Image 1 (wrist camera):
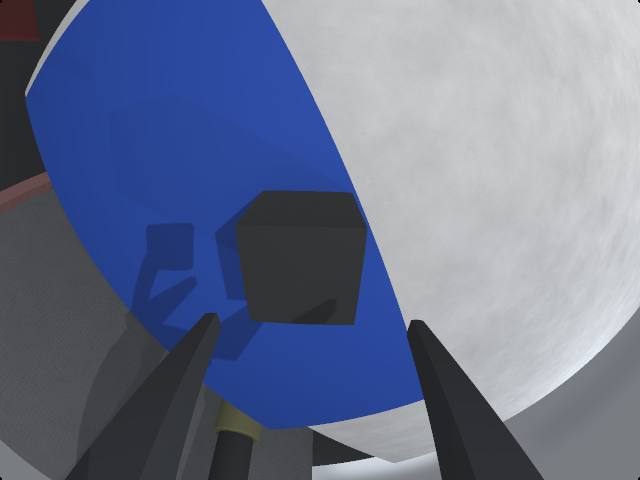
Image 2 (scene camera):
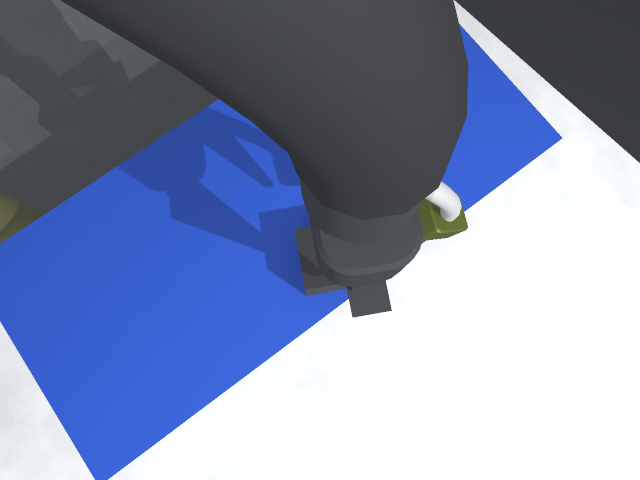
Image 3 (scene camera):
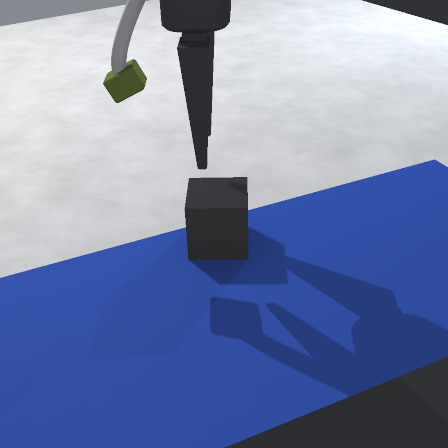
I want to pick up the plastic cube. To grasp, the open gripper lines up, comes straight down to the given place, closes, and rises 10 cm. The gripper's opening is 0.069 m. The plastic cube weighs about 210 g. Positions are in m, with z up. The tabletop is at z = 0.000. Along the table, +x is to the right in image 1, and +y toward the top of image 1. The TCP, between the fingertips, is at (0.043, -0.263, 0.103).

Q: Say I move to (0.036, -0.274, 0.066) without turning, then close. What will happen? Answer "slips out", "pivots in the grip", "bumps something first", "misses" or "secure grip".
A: misses

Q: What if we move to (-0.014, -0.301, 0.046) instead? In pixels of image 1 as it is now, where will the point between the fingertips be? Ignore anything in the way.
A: (229, 299)

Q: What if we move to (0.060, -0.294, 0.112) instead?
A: (356, 392)

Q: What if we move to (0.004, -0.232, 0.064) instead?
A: (228, 206)

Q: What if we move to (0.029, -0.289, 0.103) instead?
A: (281, 367)

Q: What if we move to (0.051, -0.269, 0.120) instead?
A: (340, 376)

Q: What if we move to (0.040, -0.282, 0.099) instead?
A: (308, 349)

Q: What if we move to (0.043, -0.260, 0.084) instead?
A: (314, 287)

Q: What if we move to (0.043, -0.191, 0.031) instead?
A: (316, 110)
